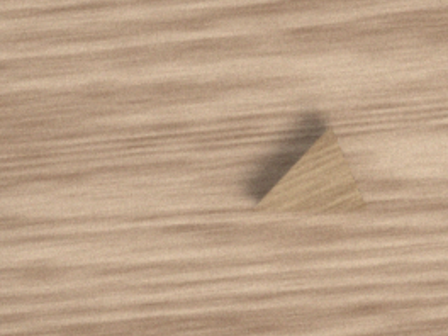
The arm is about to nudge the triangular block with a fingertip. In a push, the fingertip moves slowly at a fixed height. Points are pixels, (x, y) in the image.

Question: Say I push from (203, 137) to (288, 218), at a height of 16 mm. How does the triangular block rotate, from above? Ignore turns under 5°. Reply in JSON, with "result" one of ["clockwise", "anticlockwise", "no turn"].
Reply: {"result": "anticlockwise"}
